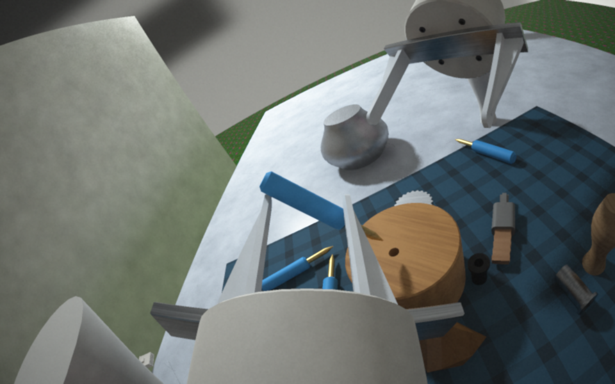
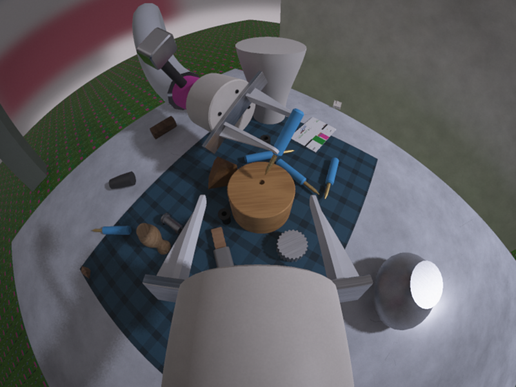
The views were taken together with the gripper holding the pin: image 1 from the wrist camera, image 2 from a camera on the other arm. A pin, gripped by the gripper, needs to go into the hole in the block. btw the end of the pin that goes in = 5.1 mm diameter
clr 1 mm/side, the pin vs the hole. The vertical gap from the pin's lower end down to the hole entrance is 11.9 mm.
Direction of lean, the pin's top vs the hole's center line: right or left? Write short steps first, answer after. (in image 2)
Tip at [265, 174]
50 mm back along its center line: [285, 136]
If it were straight, that would be at [265, 141]
The difference has a component of 20.8 px right
At about 1.03 px/mm, that's 20.8 / 1.03 = 20.2 mm
Its top leans asin(20.2 / 50) = 24° that way, so its tip points left
=> Right
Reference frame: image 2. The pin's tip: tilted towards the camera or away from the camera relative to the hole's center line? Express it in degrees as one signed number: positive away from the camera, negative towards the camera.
-24
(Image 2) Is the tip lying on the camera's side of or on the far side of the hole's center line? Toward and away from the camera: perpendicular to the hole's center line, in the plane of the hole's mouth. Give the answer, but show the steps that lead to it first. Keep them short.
Image 2: tip at [265, 174], hole at [261, 182]
Image 1: tip at [382, 240], hole at [393, 252]
Let g be the gap along the axis, d the offset away from image 2's camera, and s the offset to the right in image 2
s ≈ 3.6 mm
In image 2 it looks 8.1 mm out along the axis: 0.59 g + 0.81 d - 0.01 s = 8.1
In image 1 it looks 9.4 mm out along the axis: 0.65 g - 0.42 d + 0.63 s = 9.4
Solving: g = 11.9 mm, d = 1.4 mm
=> Far side
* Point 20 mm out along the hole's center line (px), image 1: [384, 232]
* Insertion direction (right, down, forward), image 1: [0.47, 0.73, 0.49]
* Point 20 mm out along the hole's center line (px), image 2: [261, 171]
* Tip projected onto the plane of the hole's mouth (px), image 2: [264, 181]
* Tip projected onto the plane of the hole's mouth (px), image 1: [388, 251]
